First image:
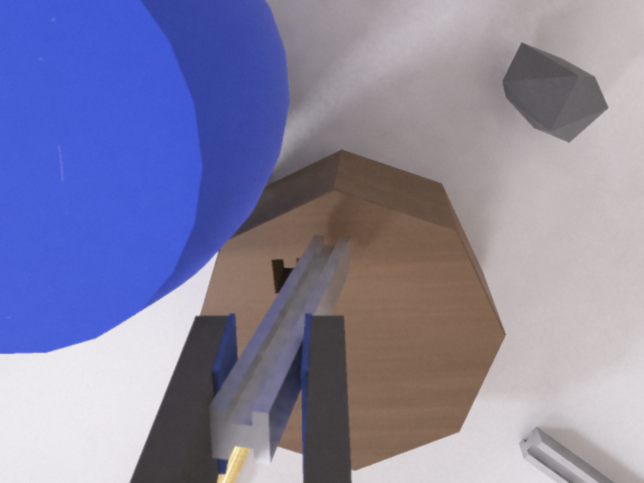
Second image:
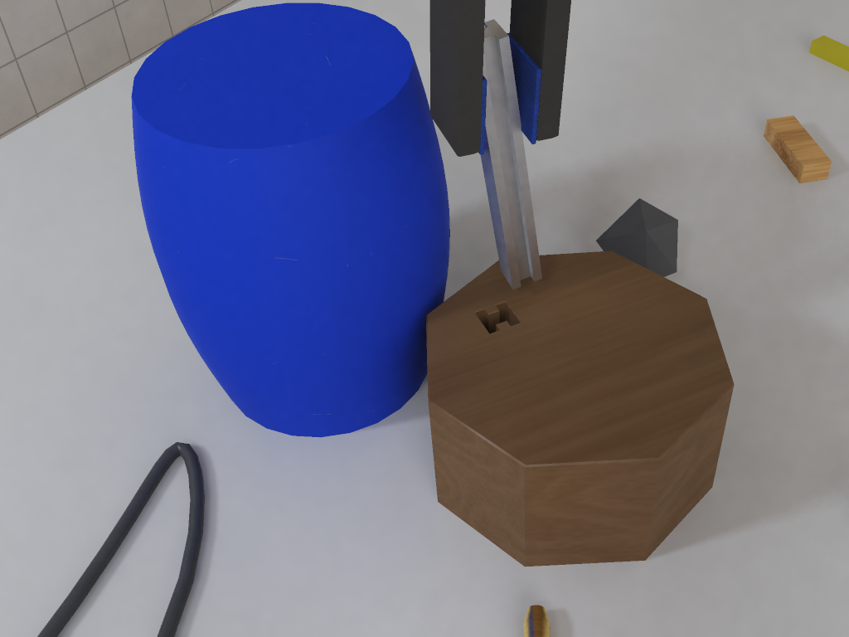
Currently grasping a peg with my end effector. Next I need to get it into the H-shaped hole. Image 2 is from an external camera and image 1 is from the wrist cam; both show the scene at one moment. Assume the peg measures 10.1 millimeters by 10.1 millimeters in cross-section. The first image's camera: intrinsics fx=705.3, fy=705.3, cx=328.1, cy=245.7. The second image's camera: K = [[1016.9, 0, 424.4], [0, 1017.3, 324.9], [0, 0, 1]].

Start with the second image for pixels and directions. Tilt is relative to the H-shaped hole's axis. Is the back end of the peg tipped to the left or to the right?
left
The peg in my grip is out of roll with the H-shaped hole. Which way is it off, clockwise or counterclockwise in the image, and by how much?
Clockwise, by 4°.
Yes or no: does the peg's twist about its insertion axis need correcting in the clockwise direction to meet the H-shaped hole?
No
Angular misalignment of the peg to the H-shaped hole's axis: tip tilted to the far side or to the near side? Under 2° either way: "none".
Far side
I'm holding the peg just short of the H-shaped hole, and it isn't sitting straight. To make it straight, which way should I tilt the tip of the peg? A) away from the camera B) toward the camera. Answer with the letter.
B
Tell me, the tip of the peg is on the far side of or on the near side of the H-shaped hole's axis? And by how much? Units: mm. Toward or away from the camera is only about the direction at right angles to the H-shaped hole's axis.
13.5 mm to the far side
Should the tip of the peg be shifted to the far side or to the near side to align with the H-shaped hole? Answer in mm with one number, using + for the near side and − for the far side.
+13.5
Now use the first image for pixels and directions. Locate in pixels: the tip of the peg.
(332, 253)
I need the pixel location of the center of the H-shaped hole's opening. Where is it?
(291, 275)
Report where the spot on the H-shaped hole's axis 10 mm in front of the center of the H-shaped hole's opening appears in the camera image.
(287, 289)
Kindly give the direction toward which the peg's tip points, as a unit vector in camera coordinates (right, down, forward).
[0.18, -0.34, 0.92]
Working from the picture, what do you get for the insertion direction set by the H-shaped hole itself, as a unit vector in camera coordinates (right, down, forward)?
[0.06, -0.35, 0.93]
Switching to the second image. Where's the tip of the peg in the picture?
(521, 274)
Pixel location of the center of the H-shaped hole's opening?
(497, 317)
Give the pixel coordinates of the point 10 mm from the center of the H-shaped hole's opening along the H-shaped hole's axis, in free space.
(497, 293)
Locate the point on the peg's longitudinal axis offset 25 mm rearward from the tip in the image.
(512, 214)
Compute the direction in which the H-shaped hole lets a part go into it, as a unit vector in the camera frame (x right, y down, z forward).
[0.07, 0.72, 0.69]
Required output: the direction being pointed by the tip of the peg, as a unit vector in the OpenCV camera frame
[0.18, 0.68, 0.71]
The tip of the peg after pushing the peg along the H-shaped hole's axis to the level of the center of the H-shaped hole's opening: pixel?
(521, 288)
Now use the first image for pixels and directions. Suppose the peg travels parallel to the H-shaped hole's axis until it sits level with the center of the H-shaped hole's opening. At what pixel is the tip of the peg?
(333, 245)
